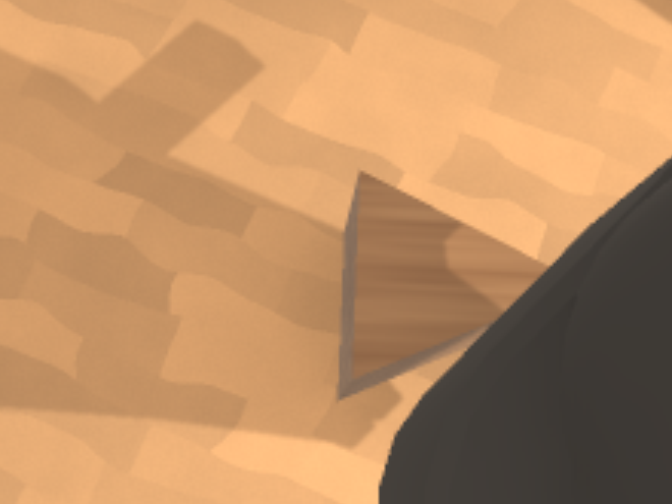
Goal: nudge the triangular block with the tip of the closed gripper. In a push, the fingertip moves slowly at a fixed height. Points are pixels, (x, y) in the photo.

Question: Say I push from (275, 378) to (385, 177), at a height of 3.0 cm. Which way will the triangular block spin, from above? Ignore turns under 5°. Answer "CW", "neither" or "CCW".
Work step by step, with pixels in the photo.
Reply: In the photo, it goes mostly up.
The center of mass is at (415, 298). Projected to the push's height, it's at (422, 288).
The push's line passes left of the center of mass.
Pushing up, left of the center of mass, turns it clockwise.
Answer: CW
